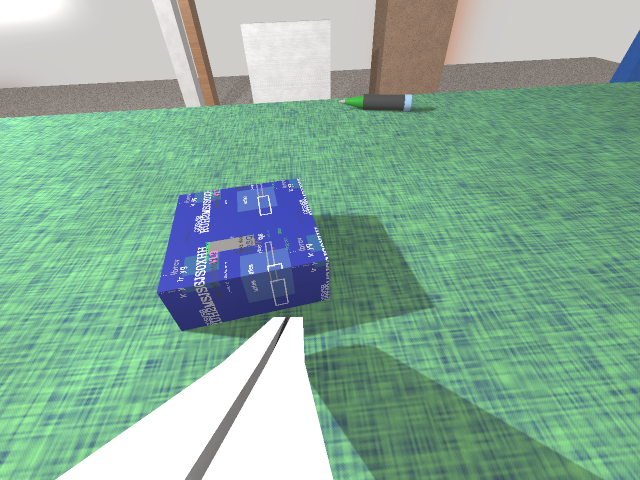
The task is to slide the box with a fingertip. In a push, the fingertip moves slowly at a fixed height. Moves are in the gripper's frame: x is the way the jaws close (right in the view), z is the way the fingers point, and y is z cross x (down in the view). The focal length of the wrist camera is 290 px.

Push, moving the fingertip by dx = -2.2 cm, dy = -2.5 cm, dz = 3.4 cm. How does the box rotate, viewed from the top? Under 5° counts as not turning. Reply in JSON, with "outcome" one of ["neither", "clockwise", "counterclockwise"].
{"outcome": "neither"}

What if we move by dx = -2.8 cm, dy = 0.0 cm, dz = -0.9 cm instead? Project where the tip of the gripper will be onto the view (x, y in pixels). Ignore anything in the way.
(219, 344)

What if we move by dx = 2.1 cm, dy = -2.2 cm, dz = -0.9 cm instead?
(337, 289)

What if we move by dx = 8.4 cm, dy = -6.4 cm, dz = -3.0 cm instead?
(542, 175)

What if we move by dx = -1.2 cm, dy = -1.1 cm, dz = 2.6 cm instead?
(272, 292)
